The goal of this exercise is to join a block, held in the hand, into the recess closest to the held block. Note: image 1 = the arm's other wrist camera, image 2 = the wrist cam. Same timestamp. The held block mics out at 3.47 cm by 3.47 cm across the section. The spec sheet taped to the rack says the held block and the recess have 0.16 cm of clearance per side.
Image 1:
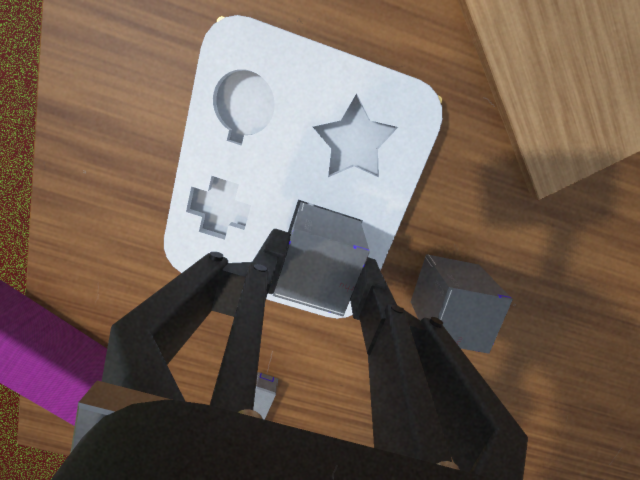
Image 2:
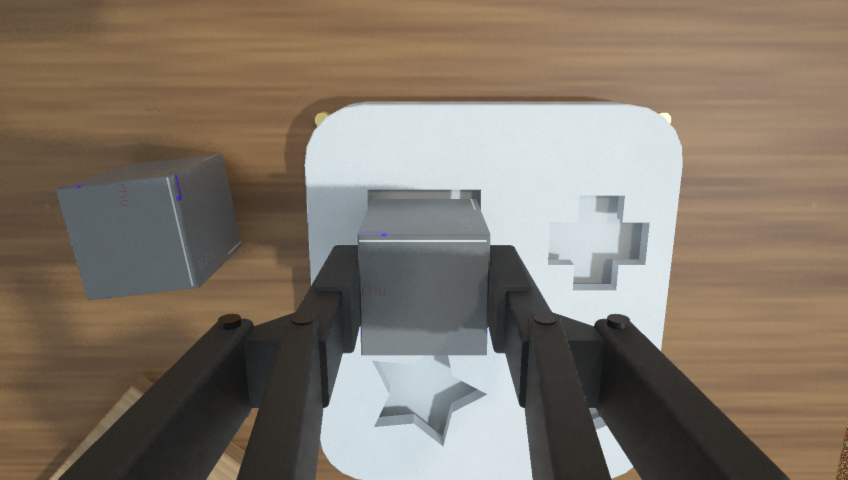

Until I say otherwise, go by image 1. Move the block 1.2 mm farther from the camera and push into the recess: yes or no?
Yes. It's already straight, so go ahead.
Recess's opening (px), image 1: [320, 240]
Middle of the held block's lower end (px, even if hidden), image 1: [321, 239]
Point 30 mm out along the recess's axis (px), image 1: [319, 261]
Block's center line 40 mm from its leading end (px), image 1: [320, 269]
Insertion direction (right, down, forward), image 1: [0.01, -0.34, 0.94]
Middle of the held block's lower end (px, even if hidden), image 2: [423, 249]
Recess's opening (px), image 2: [424, 243]
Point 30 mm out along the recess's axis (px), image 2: [424, 272]
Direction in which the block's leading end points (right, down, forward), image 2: [0.00, -0.27, 0.96]
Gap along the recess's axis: 1.8 mm
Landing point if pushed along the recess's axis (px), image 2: [423, 247]
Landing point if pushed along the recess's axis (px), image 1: [321, 238]

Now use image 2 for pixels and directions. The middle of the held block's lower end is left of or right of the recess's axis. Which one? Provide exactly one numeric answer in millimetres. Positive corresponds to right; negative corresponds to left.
-0.1
